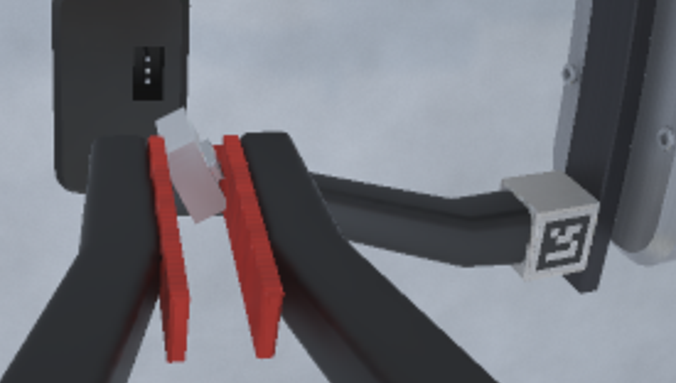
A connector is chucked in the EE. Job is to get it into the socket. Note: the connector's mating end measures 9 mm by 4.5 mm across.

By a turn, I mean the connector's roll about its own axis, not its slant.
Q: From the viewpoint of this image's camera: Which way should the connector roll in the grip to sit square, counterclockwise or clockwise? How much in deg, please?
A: clockwise, 27.5°
